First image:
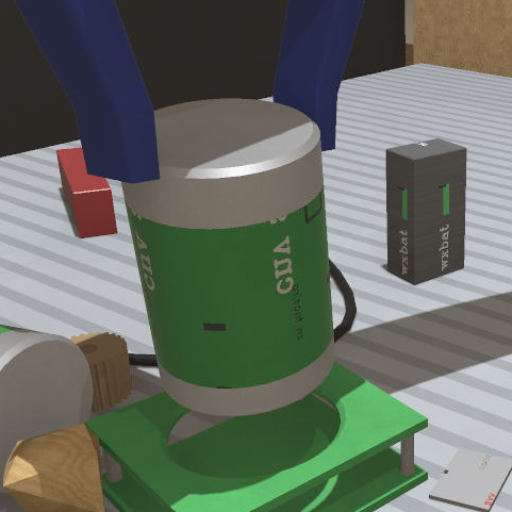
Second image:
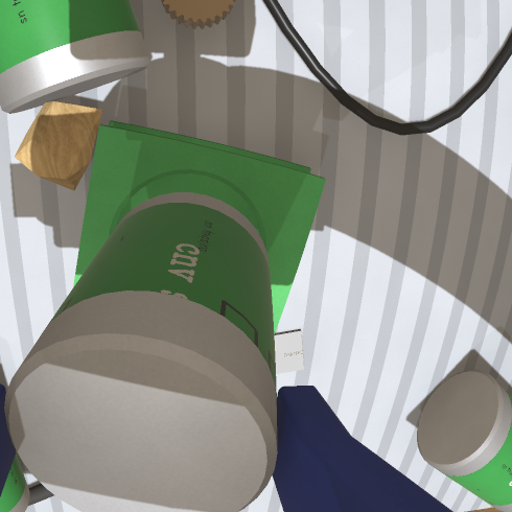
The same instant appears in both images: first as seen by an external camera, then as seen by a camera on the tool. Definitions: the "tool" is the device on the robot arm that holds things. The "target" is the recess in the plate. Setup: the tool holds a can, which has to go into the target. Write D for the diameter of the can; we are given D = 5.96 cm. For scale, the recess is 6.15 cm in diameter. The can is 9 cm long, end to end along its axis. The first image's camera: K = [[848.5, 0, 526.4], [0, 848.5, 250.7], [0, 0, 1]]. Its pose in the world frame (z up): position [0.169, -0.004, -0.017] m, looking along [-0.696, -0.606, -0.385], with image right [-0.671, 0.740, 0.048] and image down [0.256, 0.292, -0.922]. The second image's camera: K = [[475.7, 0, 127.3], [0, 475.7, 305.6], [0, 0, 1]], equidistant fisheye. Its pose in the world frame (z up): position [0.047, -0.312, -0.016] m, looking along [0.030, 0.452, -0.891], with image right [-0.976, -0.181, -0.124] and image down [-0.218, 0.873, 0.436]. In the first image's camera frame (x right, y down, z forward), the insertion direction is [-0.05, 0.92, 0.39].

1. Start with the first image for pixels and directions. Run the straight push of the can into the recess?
No. Swing the can's back end 7° to the far side, pivoting on its leading end. Then slide it straight in.
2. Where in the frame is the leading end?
[250, 364]
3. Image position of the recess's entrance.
[255, 422]
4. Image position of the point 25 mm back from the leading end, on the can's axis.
[242, 306]
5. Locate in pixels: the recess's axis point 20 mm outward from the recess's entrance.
[251, 375]
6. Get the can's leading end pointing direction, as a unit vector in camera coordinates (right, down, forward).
[-0.06, 0.86, 0.50]
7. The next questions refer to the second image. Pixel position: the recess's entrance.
[187, 248]
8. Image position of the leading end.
[187, 269]
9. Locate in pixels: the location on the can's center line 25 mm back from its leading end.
[177, 303]
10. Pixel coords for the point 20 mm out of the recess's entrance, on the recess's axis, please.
[186, 265]
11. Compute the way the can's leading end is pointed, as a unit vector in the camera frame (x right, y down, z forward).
[0.23, -0.50, 0.84]
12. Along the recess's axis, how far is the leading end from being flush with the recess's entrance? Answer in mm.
24.5 mm
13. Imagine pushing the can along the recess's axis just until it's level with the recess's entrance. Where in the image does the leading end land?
[187, 248]
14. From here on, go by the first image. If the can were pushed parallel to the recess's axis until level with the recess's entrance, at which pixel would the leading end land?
[255, 422]
